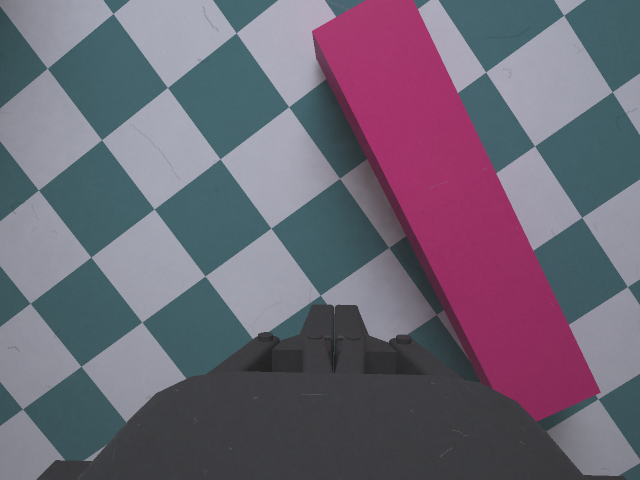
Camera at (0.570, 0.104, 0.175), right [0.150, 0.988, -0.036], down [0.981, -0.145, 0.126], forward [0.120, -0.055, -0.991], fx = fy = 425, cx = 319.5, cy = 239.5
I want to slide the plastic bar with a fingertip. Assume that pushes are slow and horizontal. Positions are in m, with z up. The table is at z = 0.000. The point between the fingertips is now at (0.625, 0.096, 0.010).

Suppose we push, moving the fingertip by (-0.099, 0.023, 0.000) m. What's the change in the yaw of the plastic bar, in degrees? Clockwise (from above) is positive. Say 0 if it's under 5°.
14

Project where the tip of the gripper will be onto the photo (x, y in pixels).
(356, 60)

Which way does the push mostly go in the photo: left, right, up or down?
up

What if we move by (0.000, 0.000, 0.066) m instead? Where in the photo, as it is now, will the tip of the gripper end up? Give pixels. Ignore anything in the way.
(333, 414)

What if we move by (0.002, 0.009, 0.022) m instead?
(359, 349)
